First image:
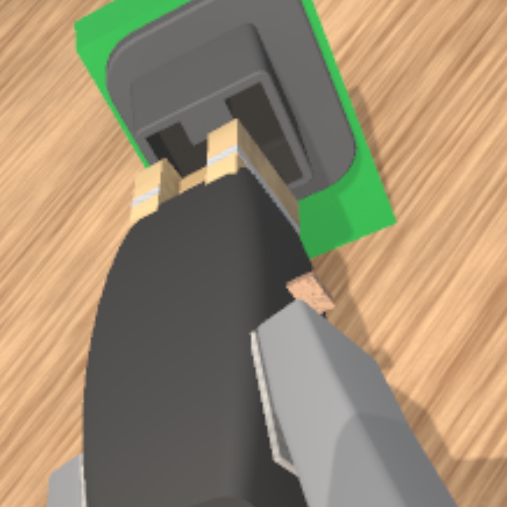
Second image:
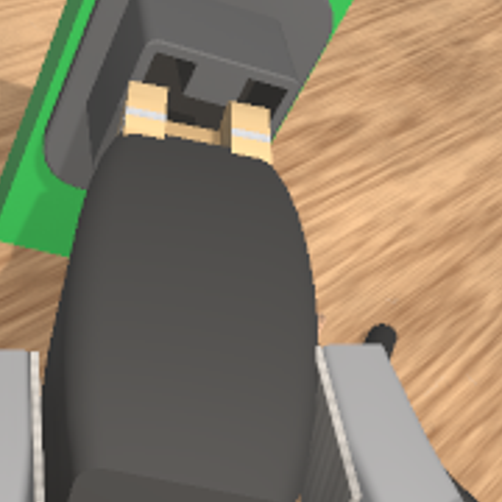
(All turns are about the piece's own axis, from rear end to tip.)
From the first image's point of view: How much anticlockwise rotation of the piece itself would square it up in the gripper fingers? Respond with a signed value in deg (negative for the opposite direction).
9
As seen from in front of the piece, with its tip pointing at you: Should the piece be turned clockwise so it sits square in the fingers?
Yes
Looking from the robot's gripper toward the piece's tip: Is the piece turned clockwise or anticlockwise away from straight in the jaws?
Clockwise
